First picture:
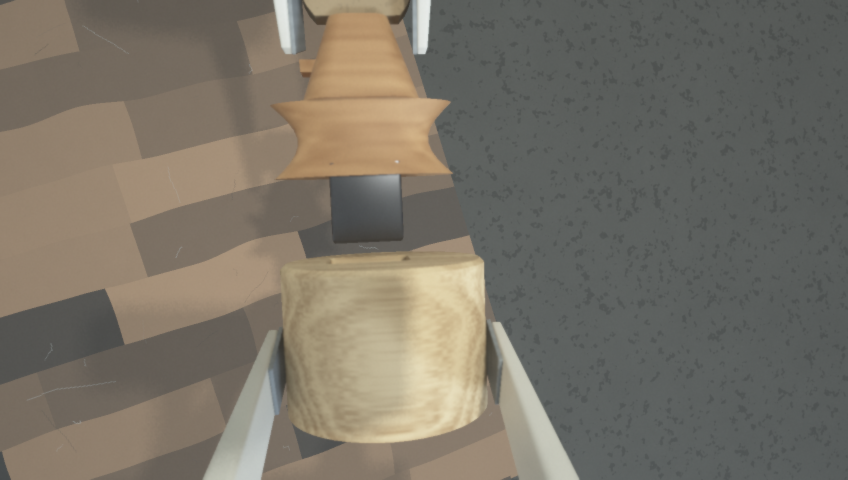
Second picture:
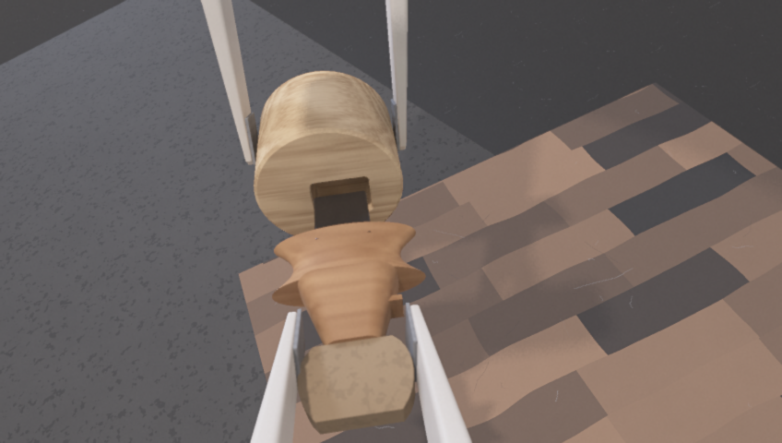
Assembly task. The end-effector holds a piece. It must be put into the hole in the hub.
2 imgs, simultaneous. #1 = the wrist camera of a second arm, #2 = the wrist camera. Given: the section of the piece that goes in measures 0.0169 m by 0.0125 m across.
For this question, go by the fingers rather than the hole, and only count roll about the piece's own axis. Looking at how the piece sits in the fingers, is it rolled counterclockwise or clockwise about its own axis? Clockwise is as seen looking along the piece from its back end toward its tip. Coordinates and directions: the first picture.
counterclockwise
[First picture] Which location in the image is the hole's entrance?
(368, 259)
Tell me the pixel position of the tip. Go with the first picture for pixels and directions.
(368, 240)
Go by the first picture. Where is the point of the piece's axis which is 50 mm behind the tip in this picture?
(358, 33)
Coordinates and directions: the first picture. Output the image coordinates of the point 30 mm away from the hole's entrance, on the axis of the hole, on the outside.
(363, 137)
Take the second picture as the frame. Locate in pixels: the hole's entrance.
(342, 197)
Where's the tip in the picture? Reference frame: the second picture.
(342, 207)
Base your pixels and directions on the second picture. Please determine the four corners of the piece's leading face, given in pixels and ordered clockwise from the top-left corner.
(314, 197), (364, 190), (368, 217), (321, 223)
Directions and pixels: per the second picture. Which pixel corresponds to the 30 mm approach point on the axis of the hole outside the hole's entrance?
(347, 265)
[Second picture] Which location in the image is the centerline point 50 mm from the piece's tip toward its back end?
(353, 337)
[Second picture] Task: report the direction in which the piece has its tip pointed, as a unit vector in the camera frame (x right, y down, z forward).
[-0.12, -0.71, 0.70]
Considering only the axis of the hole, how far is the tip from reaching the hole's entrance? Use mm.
4.6 mm
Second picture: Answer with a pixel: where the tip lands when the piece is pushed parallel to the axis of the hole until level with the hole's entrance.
(341, 198)
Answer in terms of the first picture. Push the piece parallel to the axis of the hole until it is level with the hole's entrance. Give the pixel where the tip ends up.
(369, 259)
